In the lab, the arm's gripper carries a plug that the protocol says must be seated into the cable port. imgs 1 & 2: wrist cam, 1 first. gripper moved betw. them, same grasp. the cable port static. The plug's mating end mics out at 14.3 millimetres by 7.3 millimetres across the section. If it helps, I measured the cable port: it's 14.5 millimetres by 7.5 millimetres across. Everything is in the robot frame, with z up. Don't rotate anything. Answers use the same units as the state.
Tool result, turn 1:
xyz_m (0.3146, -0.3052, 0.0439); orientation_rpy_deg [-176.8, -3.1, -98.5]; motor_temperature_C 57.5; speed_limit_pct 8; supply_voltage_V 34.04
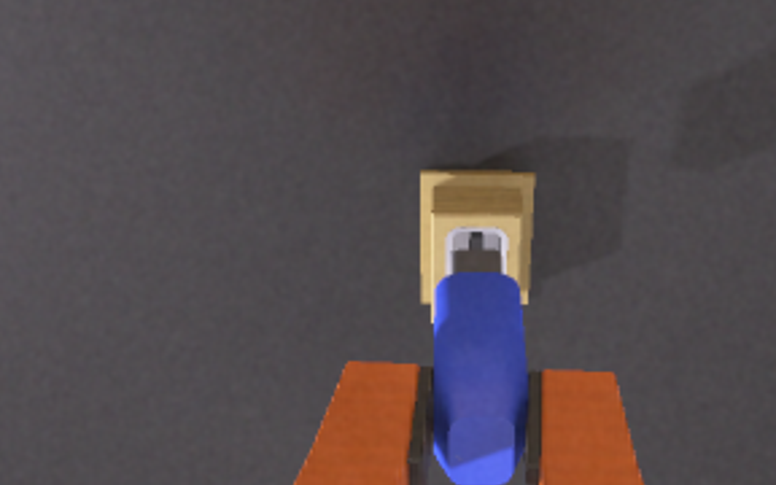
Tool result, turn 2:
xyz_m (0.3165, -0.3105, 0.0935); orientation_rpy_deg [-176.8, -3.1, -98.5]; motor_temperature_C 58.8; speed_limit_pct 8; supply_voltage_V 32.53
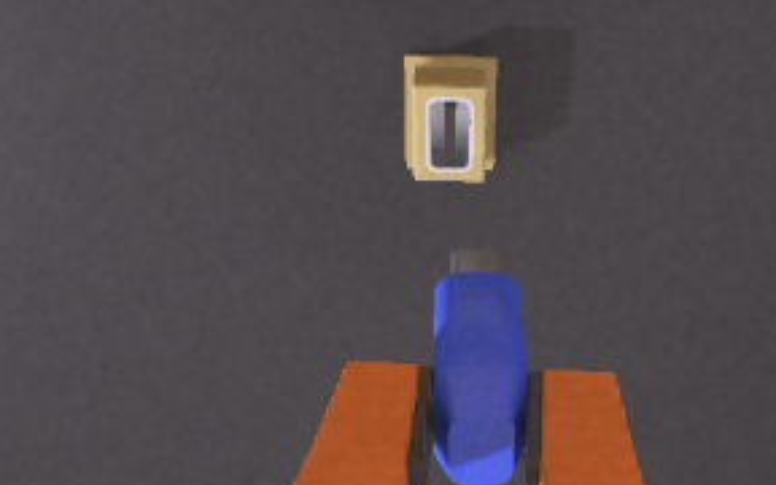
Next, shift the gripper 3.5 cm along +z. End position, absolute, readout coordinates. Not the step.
(0.3165, -0.3105, 0.1285)
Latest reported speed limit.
8%
